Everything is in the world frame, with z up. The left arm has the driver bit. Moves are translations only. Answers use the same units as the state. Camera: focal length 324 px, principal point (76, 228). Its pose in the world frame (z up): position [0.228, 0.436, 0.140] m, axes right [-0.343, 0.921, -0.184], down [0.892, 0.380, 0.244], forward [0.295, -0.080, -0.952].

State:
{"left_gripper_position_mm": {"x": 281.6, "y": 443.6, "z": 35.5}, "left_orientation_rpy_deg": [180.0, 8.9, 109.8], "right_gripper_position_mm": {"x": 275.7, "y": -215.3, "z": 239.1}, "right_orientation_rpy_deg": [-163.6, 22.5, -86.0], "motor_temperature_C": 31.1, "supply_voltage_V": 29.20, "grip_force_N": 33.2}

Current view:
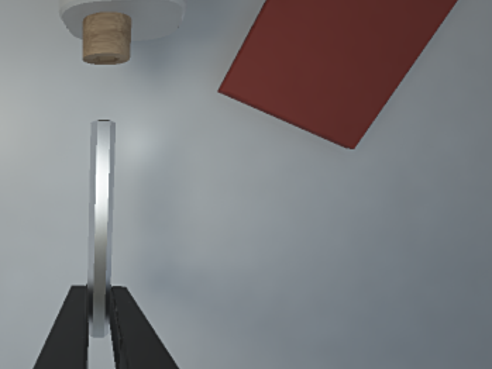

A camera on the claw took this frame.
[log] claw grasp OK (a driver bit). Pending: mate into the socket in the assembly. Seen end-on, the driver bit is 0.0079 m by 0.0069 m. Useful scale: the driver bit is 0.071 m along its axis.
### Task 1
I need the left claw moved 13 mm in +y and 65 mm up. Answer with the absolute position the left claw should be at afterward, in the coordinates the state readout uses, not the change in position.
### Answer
{"x": 281.6, "y": 456.6, "z": 100.5}
